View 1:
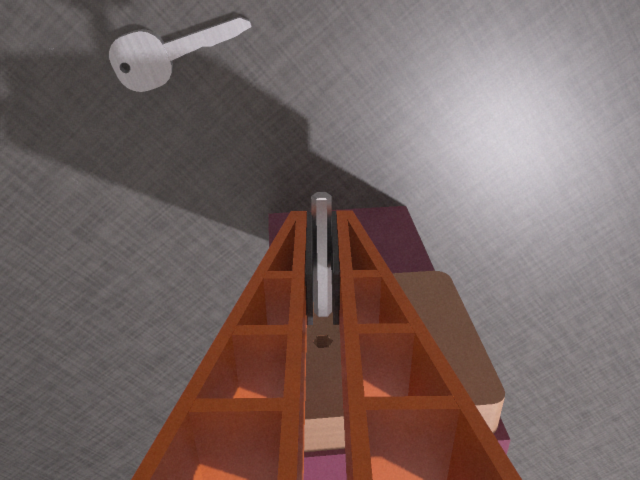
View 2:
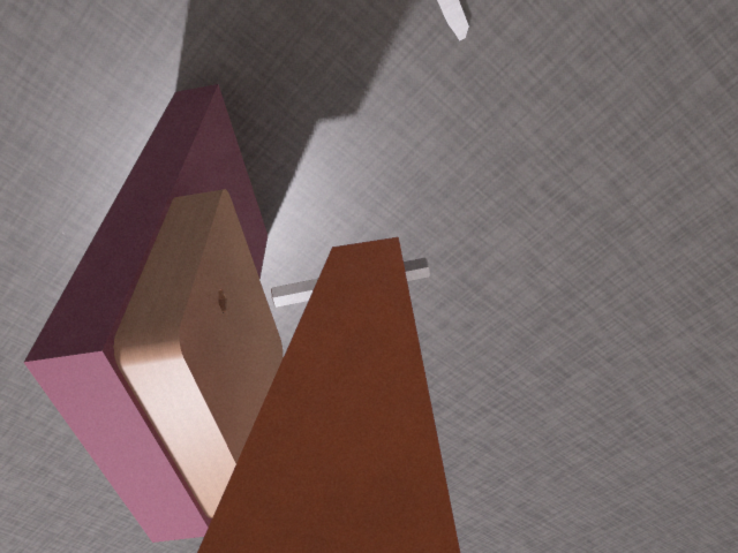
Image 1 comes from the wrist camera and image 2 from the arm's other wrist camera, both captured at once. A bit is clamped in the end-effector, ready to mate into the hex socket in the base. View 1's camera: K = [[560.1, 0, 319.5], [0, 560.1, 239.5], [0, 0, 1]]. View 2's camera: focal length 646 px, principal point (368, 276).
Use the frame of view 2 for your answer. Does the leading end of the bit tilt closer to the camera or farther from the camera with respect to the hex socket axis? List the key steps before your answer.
If it were straight, the bit would be seen about 76° from end-on
It's seen about 80° from end-on
Its rear end leans 80 - 76 = 4° farther from the camera, so its leading end points closer to the camera
Answer: Closer

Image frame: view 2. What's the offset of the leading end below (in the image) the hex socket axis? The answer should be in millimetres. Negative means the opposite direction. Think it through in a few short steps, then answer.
Leading end at (273, 297), hex socket at (222, 300)
Gap along the axis ≈ 12.1 mm
Pushed straight in, it lands at (221, 304)
Its miss has a component of 3.9 px down in the image
Scale that way ≈ 4.36 px/mm
Offset = 3.9 / 4.36 = 0.9 mm
Answer: 0.9

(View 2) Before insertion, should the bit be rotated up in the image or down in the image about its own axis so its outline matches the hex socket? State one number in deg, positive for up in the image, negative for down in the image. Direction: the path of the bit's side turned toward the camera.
-5

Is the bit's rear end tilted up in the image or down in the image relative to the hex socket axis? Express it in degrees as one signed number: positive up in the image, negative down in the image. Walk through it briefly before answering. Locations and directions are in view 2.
Leading end at (273, 297)
30 mm back along its center line: (403, 271)
If it were straight, that would be at (404, 278)
The difference has a component of 6.5 px up in the image
At about 4.46 px/mm, that's 6.5 / 4.46 = 1.5 mm
Its rear end leans asin(1.5 / 30) = 3° that way, so its leading end points down in the image
Answer: 3

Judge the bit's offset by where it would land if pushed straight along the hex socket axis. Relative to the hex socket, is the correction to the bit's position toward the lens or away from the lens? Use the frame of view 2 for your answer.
Away from the lens

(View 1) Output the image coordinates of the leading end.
(322, 312)

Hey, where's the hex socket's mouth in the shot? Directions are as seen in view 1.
(322, 341)

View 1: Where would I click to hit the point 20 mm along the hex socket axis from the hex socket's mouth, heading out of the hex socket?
(322, 287)

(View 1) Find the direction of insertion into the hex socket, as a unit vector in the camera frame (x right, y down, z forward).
[0.01, 0.84, 0.55]

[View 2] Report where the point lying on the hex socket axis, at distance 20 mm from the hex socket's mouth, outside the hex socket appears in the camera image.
(307, 288)

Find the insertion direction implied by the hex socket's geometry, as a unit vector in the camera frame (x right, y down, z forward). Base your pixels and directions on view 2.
[-0.99, 0.15, 0.09]

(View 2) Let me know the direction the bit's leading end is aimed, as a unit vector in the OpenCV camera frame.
[-0.98, 0.19, 0.02]

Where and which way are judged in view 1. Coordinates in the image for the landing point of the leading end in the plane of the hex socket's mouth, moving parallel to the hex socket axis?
(323, 344)
